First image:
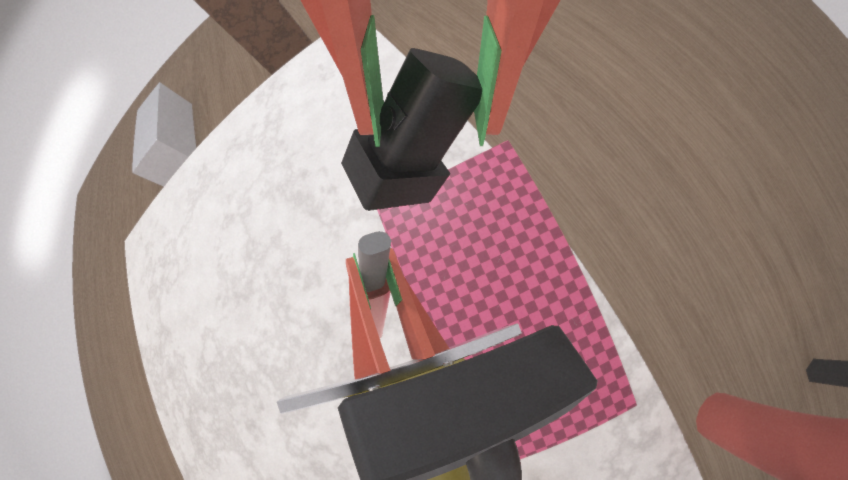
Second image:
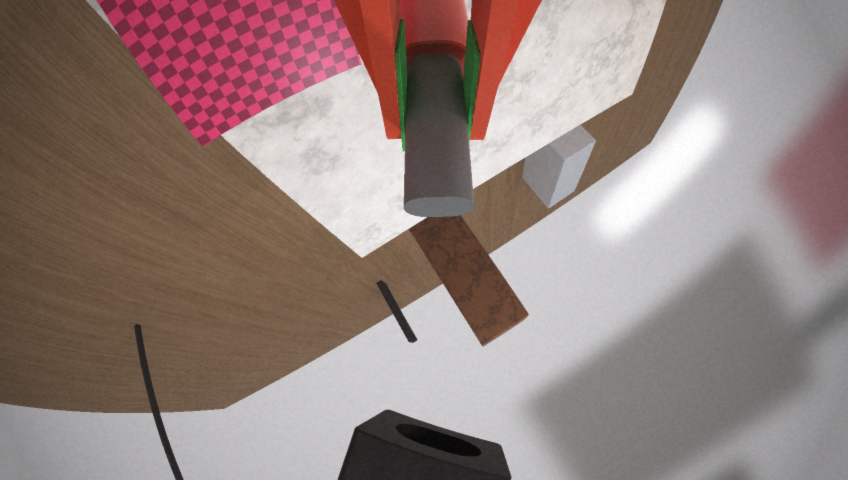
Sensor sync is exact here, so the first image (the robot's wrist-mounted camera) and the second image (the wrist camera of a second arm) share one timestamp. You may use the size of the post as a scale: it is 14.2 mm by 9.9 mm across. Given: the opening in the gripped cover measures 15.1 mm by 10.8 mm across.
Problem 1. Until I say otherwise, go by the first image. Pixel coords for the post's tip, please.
(374, 242)
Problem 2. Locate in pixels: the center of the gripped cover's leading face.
(386, 182)
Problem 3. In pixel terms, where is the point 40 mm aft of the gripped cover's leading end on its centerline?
(450, 68)
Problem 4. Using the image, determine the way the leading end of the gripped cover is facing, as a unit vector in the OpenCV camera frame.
[-0.43, 0.56, 0.71]
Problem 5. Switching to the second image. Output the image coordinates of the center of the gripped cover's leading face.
(438, 439)
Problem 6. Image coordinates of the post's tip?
(438, 207)
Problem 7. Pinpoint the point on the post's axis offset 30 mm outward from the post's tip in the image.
(440, 362)
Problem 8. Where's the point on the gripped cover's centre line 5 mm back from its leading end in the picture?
(429, 464)
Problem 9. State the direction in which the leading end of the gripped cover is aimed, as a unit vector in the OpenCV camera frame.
[0.31, -0.91, 0.27]
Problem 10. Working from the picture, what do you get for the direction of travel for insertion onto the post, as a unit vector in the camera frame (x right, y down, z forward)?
[0.00, -0.95, 0.30]
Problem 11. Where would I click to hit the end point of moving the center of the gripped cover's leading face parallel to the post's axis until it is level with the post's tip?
(436, 197)
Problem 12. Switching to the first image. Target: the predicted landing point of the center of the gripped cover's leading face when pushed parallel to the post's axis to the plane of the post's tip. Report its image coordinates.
(379, 251)
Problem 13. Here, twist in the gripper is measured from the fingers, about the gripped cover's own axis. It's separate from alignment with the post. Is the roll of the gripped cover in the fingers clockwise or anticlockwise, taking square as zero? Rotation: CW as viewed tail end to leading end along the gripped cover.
Anticlockwise
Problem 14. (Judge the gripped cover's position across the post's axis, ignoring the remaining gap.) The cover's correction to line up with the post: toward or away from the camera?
Away
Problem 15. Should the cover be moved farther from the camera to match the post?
Yes
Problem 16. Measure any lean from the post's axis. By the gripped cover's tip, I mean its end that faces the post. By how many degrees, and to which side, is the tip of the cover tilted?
16° to the left
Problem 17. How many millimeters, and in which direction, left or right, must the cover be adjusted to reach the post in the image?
2.2 mm, left
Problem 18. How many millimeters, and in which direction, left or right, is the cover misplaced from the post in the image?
2.2 mm, right
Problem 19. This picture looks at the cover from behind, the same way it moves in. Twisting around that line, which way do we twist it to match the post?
Clockwise.
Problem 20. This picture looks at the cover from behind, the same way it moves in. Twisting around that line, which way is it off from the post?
Counterclockwise.
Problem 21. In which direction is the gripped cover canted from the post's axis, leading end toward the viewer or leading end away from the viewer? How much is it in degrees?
Toward, 7°
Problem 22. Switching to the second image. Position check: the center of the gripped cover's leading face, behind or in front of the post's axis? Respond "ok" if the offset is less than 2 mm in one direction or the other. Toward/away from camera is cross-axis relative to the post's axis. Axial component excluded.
In front
